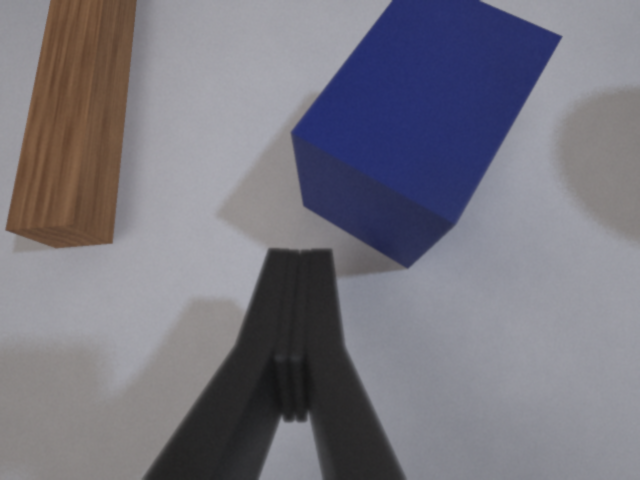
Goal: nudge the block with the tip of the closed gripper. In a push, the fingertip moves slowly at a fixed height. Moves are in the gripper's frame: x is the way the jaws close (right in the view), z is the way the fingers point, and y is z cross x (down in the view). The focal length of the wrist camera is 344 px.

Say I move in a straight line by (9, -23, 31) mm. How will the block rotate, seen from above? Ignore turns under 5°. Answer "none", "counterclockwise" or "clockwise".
clockwise
